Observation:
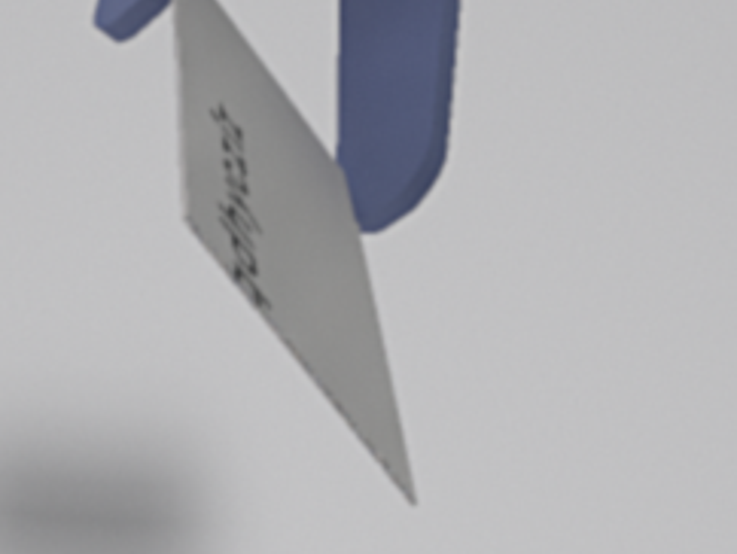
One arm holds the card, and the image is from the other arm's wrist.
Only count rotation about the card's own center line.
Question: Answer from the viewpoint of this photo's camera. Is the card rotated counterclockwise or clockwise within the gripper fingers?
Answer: clockwise

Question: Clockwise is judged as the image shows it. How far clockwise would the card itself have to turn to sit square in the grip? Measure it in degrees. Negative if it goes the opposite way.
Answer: -14

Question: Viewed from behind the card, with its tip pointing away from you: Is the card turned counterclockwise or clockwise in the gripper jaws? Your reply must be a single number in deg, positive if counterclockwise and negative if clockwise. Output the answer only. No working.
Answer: +14

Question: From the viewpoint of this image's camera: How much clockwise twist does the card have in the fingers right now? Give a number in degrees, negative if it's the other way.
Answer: +14
